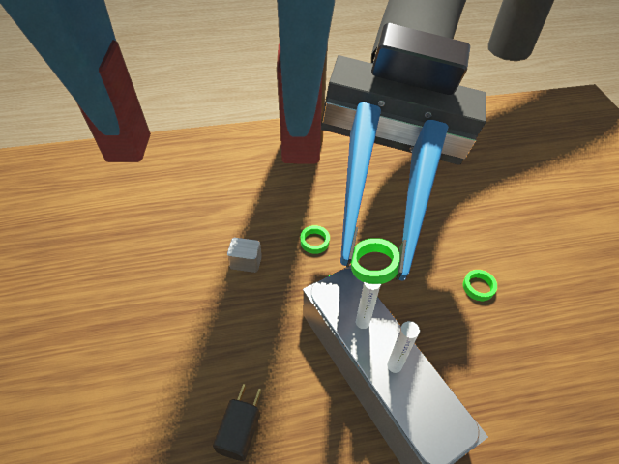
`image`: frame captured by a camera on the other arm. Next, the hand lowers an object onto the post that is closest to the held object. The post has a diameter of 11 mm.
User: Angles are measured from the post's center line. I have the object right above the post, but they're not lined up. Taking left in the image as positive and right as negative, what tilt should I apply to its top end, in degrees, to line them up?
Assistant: -9°

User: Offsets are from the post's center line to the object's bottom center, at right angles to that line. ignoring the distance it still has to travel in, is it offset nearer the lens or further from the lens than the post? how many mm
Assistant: nearer the lens, 7 mm
